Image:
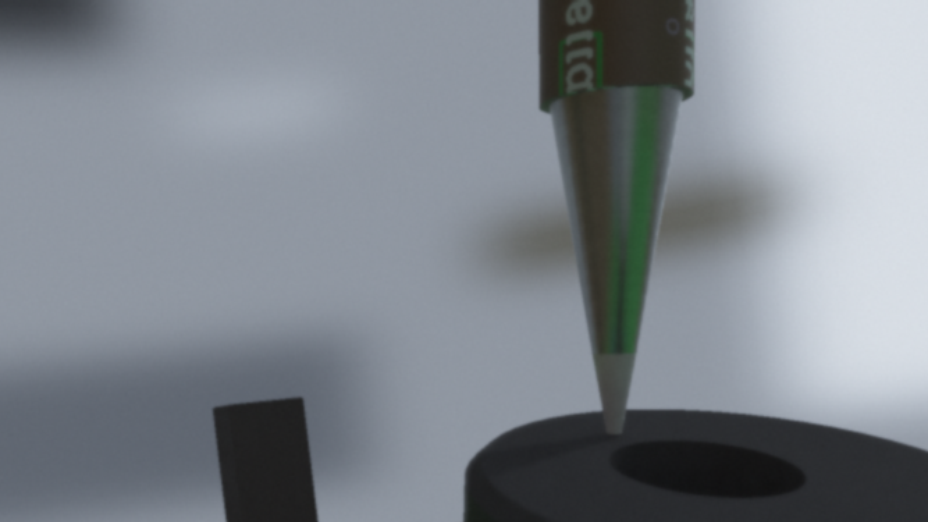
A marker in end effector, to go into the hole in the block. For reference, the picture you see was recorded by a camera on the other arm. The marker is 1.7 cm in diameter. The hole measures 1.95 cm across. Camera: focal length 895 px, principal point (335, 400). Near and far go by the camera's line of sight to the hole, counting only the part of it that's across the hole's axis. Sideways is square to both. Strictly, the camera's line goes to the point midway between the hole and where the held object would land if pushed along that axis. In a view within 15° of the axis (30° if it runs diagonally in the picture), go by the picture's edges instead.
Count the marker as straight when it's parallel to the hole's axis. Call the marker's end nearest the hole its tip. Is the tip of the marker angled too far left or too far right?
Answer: Too far right
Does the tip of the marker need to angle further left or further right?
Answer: Further left
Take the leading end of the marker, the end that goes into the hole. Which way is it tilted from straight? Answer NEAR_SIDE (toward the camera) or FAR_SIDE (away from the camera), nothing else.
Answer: NEAR_SIDE
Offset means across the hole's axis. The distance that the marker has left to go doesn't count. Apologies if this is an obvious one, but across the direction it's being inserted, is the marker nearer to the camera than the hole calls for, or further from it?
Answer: further
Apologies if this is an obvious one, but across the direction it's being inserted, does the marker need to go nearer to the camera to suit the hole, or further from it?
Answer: nearer
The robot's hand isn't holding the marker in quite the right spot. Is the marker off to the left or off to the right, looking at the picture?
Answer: It's off to the left.
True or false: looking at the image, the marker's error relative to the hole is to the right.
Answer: False
